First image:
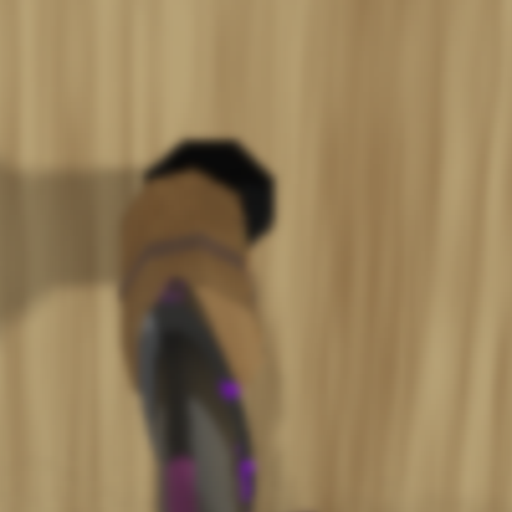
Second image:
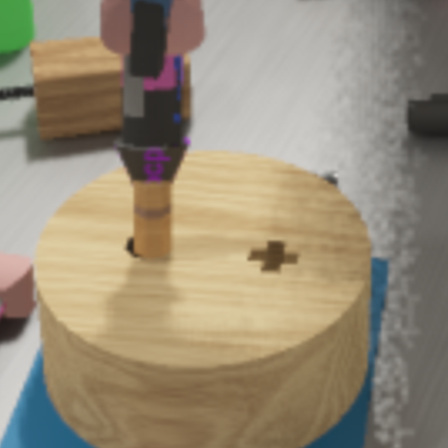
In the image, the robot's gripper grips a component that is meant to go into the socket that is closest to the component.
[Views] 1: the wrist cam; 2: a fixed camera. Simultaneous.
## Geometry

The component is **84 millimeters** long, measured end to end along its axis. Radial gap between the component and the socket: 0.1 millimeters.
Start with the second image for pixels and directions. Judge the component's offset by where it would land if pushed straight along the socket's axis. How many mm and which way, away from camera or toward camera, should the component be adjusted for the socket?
3 mm away from the camera.

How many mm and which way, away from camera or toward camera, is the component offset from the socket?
3 mm toward the camera.

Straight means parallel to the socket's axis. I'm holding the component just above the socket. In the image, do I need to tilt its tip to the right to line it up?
Yes

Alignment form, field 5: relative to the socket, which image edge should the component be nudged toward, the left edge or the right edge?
Left edge

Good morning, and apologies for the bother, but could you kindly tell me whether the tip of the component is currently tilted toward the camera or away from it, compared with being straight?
Toward

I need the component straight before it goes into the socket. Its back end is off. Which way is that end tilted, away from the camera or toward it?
Away from the camera.

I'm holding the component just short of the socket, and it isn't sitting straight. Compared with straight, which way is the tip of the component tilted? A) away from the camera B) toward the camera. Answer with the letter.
B
